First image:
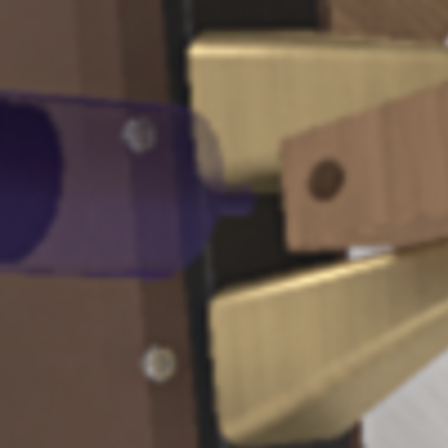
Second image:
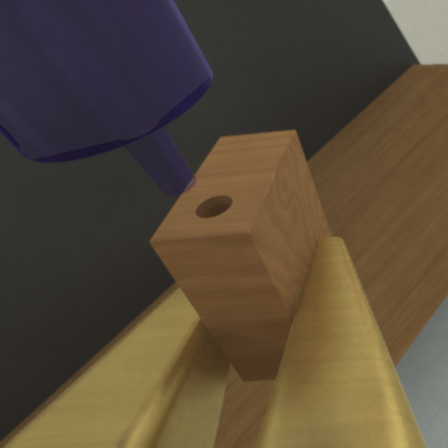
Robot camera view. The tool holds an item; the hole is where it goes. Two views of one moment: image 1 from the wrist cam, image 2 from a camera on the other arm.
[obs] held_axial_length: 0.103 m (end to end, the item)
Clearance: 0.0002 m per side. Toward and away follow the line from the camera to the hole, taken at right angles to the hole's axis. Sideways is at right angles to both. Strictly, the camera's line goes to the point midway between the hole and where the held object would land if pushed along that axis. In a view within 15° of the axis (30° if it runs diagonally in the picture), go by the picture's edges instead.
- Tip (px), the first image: (242, 199)
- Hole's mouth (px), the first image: (325, 180)
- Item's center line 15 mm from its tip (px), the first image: (140, 192)
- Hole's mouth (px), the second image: (214, 206)
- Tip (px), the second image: (181, 185)
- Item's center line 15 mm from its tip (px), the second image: (101, 77)
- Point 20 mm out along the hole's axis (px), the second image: (144, 74)
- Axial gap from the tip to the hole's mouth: 8 mm
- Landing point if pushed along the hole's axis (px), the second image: (206, 231)
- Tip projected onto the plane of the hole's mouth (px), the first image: (288, 200)

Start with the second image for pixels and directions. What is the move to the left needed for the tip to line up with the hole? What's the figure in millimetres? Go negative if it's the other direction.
-2

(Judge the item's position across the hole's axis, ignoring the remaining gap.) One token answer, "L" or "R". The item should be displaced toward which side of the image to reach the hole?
R

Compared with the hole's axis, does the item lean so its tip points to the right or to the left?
Right

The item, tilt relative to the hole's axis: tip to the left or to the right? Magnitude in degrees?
6 degrees right

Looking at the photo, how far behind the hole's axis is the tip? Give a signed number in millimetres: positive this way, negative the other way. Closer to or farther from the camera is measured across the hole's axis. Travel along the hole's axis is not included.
-5

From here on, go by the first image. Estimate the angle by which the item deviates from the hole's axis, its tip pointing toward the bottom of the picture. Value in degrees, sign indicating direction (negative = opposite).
2

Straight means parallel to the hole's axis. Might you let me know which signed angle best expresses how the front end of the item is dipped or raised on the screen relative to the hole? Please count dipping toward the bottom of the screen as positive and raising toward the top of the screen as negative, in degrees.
+2°
